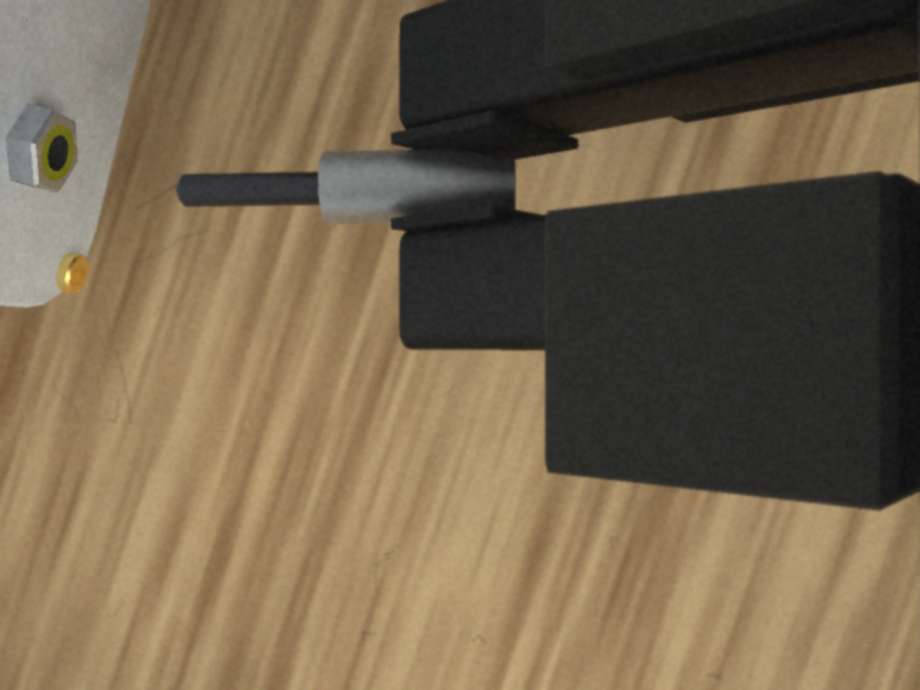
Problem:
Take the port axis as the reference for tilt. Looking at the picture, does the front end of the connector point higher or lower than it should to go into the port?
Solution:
lower

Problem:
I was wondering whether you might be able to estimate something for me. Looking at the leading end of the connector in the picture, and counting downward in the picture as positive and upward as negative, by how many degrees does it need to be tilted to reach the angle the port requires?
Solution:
-14.0°

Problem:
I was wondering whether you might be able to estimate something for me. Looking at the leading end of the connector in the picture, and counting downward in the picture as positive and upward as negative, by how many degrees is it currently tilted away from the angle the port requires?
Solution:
+14.0°

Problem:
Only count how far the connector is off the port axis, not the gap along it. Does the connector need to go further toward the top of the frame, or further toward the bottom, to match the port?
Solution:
Further toward the top

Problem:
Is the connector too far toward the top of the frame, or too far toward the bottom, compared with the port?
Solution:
Too far toward the bottom
